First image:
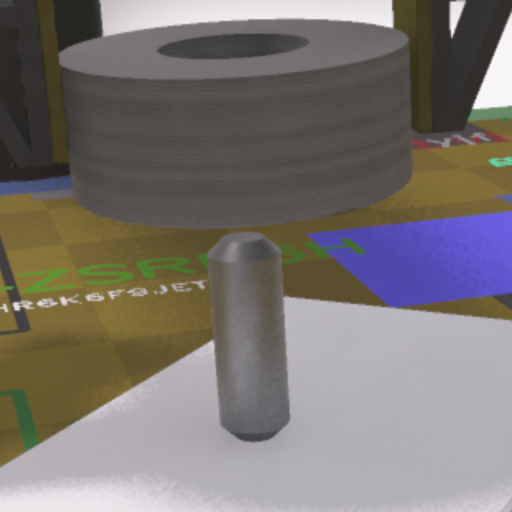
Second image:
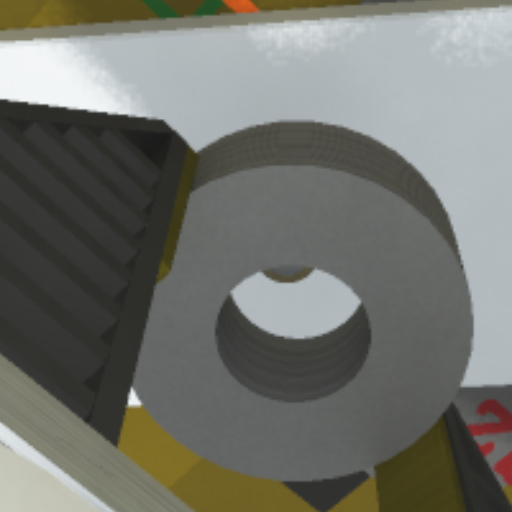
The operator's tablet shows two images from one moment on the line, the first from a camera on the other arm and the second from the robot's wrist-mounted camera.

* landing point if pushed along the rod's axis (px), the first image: (247, 234)
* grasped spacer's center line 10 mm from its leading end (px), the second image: (294, 311)
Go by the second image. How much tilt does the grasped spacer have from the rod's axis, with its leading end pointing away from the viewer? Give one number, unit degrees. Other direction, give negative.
0
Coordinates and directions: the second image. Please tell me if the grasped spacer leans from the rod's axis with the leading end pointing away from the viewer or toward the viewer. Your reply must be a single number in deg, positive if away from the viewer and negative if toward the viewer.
0
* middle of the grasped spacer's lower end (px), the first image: (244, 181)
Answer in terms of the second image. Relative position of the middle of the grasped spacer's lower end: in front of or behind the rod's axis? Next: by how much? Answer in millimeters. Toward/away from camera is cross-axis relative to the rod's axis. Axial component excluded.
in front, 0.3 mm
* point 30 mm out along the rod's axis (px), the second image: (285, 363)
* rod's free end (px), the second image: (286, 258)
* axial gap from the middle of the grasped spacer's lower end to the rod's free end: 6.9 mm
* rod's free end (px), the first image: (243, 237)
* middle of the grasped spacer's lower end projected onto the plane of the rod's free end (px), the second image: (297, 256)
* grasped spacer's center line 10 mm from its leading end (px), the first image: (237, 101)
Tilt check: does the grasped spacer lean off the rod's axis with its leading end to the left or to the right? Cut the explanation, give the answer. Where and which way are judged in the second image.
right
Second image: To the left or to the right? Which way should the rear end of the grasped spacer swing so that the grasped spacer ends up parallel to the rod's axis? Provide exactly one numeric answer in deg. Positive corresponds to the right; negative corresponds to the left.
2
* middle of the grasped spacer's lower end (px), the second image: (297, 277)
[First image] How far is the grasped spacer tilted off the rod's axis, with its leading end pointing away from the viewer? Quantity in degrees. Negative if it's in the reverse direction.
2
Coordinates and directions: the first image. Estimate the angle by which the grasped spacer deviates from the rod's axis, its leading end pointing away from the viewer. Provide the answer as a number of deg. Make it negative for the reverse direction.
2
